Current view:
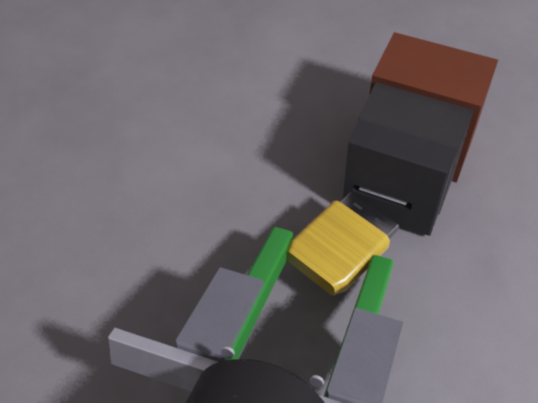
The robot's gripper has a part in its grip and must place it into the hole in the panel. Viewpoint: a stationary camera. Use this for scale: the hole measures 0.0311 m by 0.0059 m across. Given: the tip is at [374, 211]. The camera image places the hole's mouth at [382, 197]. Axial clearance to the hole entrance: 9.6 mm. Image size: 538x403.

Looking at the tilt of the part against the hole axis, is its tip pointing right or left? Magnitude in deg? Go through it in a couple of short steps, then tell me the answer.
Tip at [374, 211]
30 mm back along its center line: [335, 248]
If it were straight, that would be at [353, 258]
The difference has a component of 20.4 px left
At about 2.11 px/mm, that's 20.4 / 2.11 = 9.7 mm
Its rear end leans asin(9.7 / 30) = 19° that way, so its tip points right
=> Right, 19 degrees
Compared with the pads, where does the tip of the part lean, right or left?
Right
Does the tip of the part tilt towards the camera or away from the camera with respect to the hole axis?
Towards
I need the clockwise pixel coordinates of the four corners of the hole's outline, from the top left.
[353, 184], [412, 203], [410, 210], [352, 191]
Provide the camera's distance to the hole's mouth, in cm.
35.4 cm
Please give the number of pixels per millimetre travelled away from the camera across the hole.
1.2
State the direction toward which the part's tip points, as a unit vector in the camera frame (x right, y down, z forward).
[0.68, -0.60, 0.41]
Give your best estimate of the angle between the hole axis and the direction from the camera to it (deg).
54 degrees
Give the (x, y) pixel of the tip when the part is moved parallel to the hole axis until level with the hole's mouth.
[380, 196]
